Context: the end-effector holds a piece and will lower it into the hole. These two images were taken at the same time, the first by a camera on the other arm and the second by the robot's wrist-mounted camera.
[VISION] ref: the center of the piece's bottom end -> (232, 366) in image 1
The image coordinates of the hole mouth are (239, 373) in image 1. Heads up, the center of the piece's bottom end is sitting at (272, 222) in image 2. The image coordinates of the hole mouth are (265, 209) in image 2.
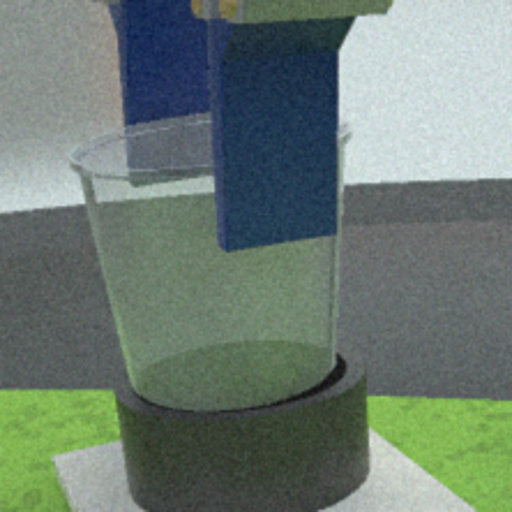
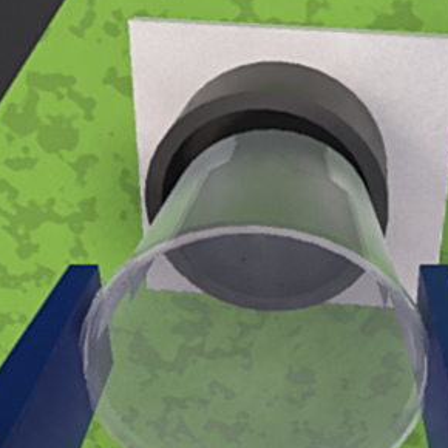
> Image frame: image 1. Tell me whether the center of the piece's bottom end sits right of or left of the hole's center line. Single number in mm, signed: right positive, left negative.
-1.4
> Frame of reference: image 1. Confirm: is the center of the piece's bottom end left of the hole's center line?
Yes
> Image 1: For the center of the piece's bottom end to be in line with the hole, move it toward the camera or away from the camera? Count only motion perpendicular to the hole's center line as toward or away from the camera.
Away
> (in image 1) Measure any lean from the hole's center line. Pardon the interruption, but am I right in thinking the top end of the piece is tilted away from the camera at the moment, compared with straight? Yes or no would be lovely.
No
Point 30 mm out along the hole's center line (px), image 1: (228, 248)
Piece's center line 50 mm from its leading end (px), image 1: (211, 154)
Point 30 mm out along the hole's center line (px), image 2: (246, 275)
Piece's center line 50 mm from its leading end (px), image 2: (257, 361)
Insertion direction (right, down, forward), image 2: [0.08, -0.44, 0.89]
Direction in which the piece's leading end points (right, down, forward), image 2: [0.01, -0.48, 0.88]
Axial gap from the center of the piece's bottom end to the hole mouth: 2.7 mm
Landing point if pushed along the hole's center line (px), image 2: (273, 217)
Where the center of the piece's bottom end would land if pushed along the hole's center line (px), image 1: (233, 377)
